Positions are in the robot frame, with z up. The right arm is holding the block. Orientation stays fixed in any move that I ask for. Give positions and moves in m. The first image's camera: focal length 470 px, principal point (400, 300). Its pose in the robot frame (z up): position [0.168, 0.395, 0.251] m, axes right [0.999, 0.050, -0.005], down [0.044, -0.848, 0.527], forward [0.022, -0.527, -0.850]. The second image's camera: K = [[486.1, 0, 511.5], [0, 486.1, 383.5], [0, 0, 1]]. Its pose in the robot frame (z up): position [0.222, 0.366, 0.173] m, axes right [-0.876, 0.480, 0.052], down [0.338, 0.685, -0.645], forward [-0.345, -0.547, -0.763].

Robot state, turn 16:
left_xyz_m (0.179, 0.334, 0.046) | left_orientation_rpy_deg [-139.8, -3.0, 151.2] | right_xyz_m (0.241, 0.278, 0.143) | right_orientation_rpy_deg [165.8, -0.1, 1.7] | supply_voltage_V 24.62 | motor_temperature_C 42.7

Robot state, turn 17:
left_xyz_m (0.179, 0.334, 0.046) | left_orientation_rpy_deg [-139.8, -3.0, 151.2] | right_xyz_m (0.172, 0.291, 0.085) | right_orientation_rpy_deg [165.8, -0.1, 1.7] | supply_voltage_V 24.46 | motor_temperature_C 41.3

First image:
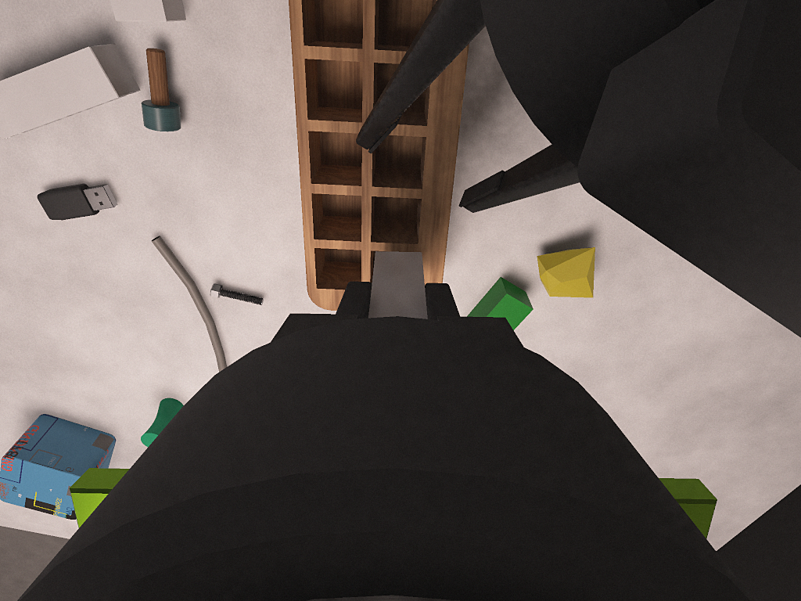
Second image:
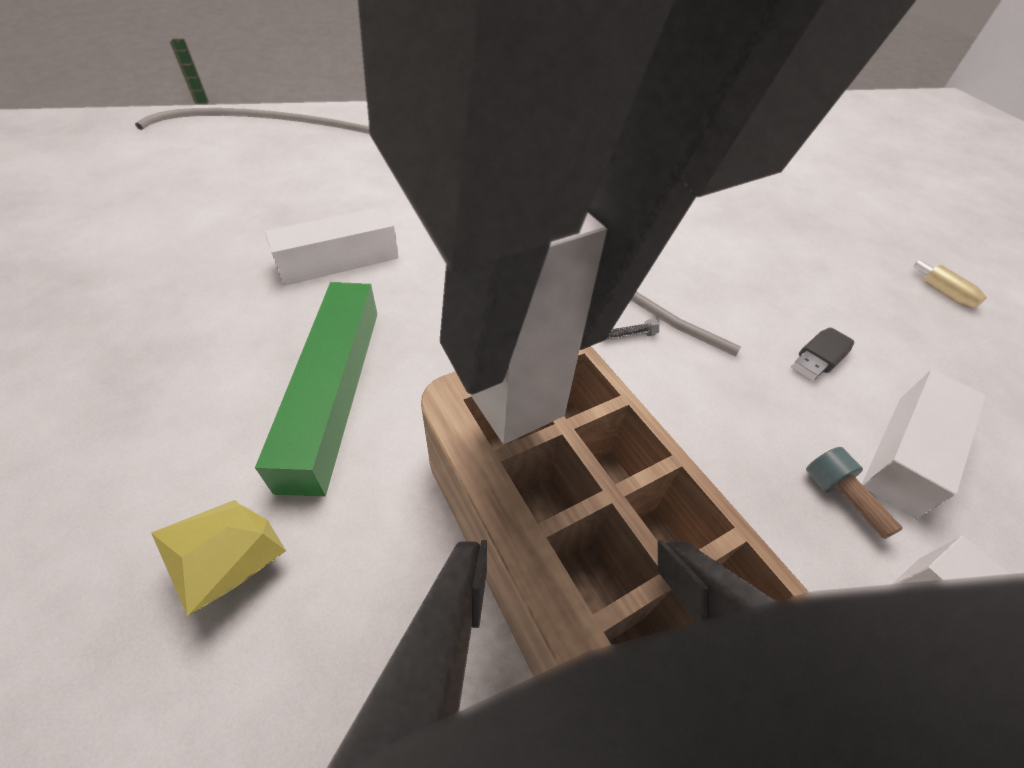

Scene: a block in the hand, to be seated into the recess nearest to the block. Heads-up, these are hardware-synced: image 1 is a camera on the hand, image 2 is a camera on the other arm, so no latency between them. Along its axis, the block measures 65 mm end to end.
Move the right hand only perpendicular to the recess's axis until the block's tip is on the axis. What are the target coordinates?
(0.170, 0.283, 0.085)
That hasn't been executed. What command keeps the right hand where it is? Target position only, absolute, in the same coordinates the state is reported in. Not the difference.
(0.172, 0.291, 0.085)
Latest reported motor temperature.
41.3 C
